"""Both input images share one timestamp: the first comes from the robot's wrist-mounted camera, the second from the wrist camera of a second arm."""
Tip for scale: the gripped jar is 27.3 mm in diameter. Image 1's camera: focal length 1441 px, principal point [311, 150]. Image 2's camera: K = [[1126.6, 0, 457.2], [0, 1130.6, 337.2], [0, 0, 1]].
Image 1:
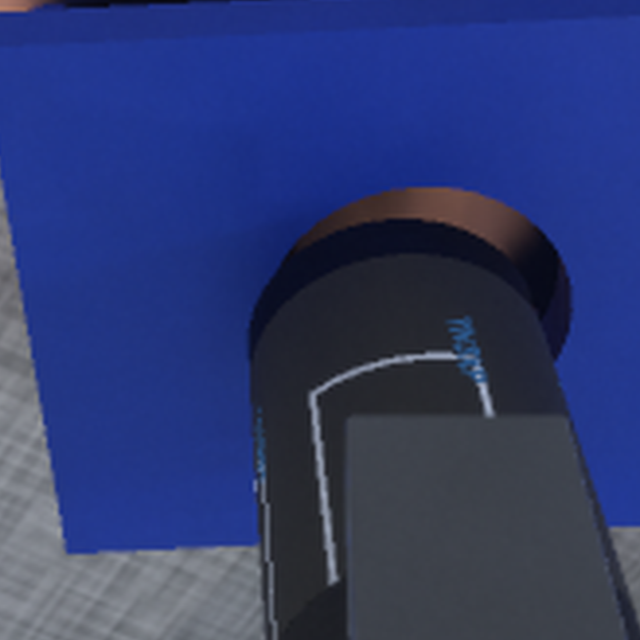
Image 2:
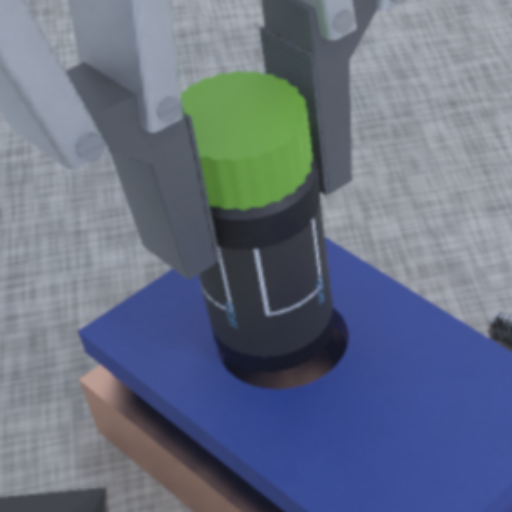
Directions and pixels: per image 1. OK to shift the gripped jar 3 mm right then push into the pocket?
Not yet. Tilt the gripped jar's back end 2° left and 3° to the near side, pivoting on its leading end. Then make that move, and slide it straight in.
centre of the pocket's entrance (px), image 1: [419, 317]
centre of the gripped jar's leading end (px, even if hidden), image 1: [389, 323]
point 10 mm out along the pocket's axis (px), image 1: [429, 384]
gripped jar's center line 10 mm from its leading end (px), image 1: [402, 393]
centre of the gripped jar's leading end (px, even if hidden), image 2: [275, 330]
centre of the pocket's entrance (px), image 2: [283, 339]
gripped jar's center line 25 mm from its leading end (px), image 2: [261, 253]
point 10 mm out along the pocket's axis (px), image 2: [278, 308]
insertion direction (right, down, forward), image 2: [0.00, 0.69, 0.73]
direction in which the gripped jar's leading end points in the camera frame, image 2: [-0.01, 0.64, 0.77]
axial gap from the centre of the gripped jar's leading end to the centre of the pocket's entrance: 1 mm
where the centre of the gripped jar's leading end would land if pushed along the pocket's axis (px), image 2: [275, 333]
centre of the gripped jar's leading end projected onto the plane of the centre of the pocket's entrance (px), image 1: [388, 317]
